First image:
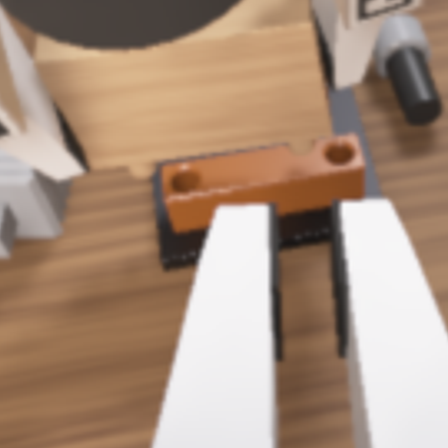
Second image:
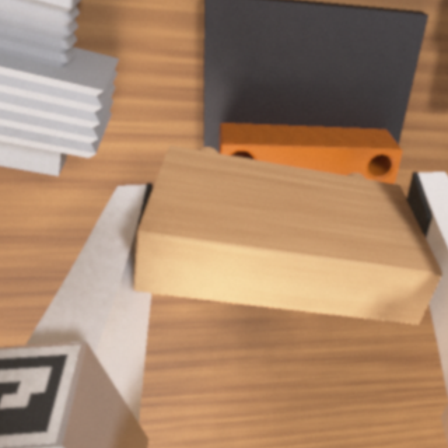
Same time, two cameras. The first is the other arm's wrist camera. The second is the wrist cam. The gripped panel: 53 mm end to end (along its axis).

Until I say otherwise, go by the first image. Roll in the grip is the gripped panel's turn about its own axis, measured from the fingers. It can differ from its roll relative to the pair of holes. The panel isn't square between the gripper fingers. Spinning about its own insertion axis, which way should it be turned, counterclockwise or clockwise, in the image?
counterclockwise
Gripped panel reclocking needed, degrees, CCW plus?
+13°
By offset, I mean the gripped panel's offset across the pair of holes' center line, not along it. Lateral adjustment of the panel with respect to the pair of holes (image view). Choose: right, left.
Right
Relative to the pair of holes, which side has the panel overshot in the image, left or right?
Left
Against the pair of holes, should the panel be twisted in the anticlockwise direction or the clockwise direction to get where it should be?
anticlockwise
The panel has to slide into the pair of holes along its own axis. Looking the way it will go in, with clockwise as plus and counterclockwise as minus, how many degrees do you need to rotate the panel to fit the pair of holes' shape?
-7°
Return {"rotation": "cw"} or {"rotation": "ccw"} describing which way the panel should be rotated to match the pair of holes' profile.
{"rotation": "ccw"}
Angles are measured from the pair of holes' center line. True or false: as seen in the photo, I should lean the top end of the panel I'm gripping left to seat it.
False
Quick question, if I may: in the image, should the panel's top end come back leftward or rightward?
It should come back 6° rightward.
